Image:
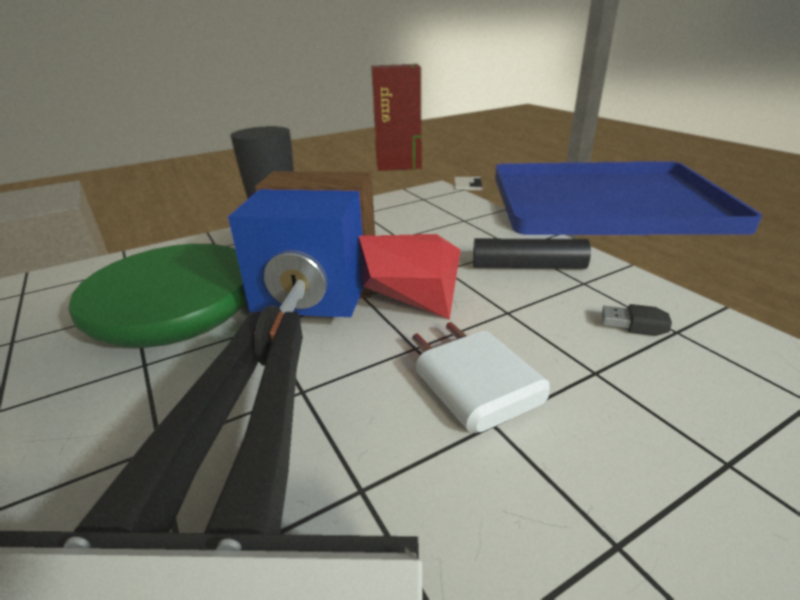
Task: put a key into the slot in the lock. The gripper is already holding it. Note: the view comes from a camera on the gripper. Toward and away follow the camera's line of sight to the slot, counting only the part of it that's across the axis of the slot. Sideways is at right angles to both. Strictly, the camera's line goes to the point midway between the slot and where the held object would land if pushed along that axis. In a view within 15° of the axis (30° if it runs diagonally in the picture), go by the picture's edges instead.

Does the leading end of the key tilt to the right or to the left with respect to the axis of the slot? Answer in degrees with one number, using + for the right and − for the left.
0
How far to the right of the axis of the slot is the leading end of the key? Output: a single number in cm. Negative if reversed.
0.4
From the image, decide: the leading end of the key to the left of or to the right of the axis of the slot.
Right
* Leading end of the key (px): (303, 284)
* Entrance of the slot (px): (294, 282)
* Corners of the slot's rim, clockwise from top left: (290, 274), (295, 274), (297, 290), (293, 290)
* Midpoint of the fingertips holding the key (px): (276, 325)
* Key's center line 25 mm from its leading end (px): (285, 313)
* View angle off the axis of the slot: 36°
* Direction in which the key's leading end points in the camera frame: [0.14, -0.52, 0.84]
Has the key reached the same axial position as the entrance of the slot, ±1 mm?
Yes
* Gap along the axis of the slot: 0.0 cm
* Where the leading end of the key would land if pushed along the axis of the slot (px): (303, 284)
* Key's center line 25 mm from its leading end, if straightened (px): (285, 313)
